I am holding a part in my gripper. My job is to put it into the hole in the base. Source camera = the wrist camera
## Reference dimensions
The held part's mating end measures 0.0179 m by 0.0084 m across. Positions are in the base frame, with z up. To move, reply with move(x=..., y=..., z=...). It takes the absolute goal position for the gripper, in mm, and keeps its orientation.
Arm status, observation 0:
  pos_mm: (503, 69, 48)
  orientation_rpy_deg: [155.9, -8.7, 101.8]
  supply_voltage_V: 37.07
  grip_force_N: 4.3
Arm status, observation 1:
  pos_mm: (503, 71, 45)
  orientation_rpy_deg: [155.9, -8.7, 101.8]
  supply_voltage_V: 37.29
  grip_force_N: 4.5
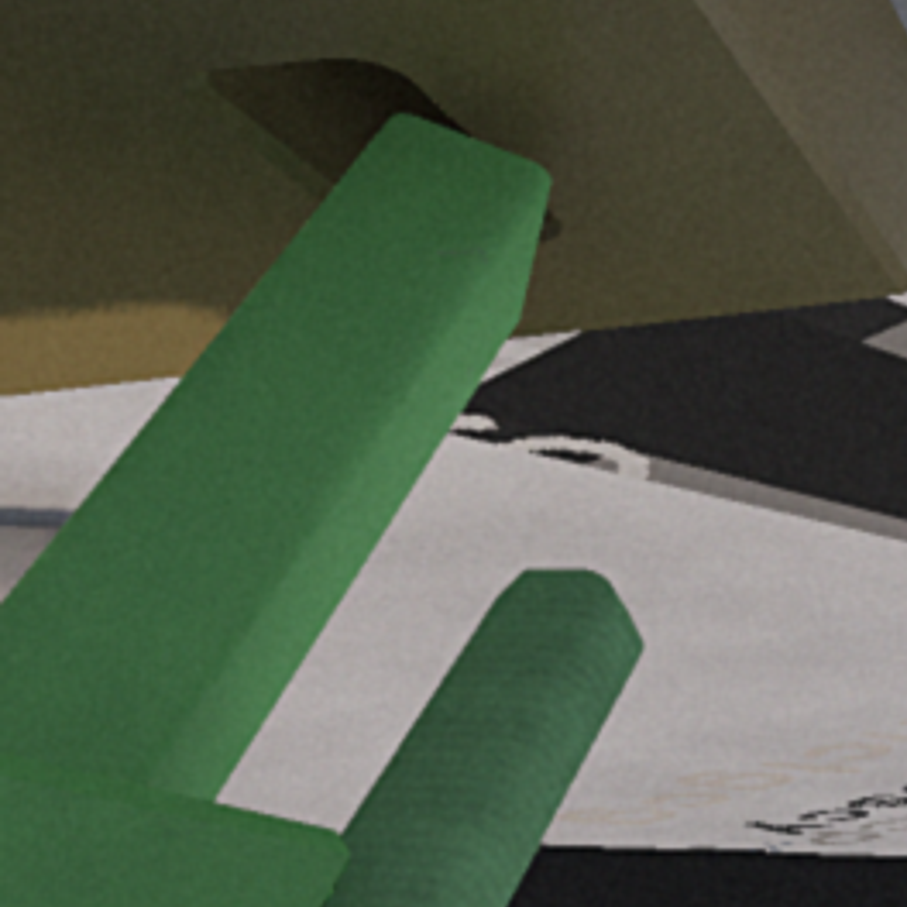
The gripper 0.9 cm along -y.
move(x=503, y=62, z=45)
